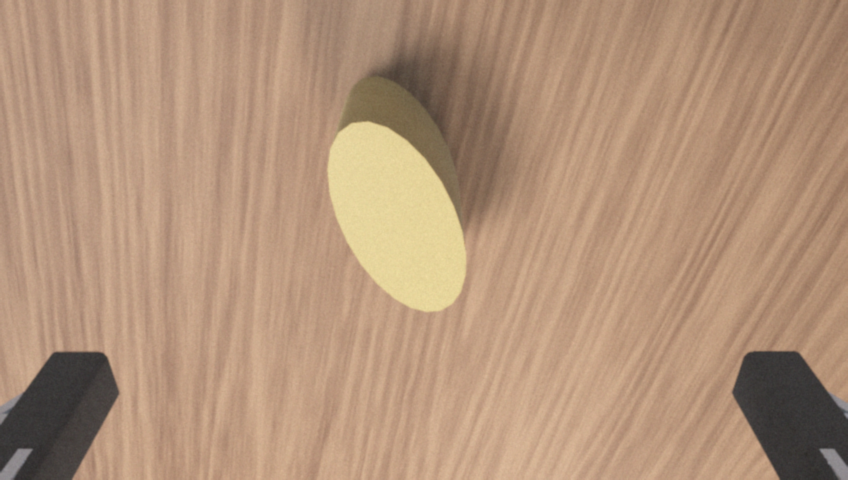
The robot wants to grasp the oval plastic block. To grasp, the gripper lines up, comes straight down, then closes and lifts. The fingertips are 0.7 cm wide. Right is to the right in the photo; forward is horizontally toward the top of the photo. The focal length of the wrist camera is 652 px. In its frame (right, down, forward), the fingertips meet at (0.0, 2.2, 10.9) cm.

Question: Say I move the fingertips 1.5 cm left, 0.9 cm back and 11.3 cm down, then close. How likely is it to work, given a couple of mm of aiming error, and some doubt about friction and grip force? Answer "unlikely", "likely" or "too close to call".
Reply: likely

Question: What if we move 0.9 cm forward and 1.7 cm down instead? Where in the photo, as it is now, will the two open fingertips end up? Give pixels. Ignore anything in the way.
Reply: (140, 269) and (710, 268)

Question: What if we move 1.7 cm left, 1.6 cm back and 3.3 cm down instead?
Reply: (117, 323) and (583, 323)

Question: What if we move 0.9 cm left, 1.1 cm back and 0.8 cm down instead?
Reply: (101, 386) and (657, 385)
